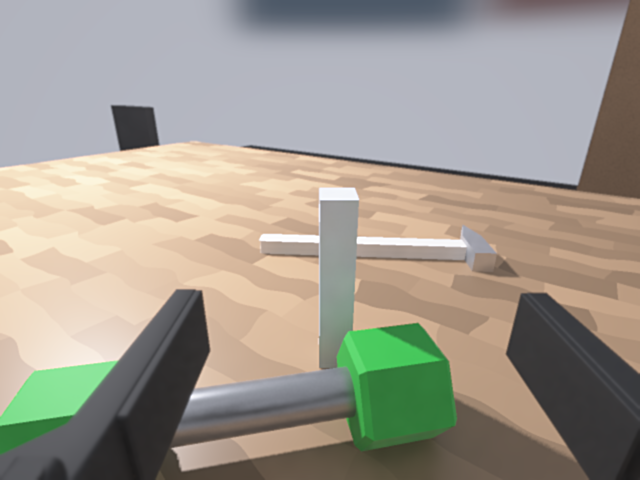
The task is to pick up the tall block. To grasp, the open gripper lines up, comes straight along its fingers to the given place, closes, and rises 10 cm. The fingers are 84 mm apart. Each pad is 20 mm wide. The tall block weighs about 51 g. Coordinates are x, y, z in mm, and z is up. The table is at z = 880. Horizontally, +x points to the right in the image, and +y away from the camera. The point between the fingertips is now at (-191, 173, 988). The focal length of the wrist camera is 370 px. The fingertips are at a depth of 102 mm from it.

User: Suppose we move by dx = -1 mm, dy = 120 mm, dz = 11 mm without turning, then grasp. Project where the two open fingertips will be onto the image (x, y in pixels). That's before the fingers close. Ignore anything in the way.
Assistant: (262, 179) and (411, 180)

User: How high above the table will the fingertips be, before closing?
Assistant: 119 mm

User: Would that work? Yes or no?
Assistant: Yes
